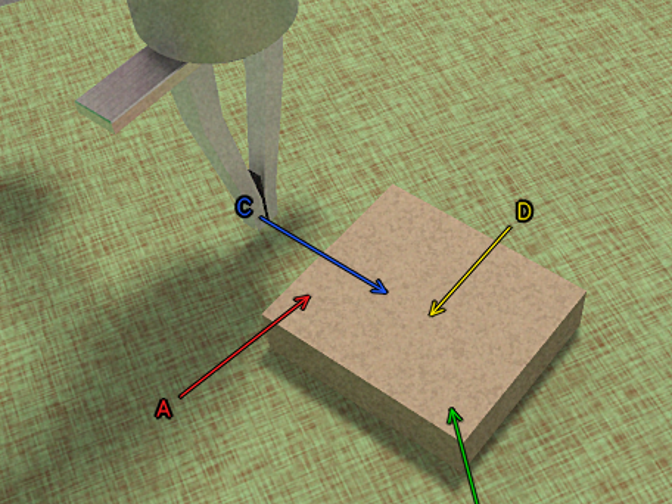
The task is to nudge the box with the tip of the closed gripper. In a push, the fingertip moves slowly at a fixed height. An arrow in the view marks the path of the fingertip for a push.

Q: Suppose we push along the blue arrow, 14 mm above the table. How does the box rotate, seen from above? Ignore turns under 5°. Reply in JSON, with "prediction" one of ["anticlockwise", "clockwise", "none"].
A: {"prediction": "none"}
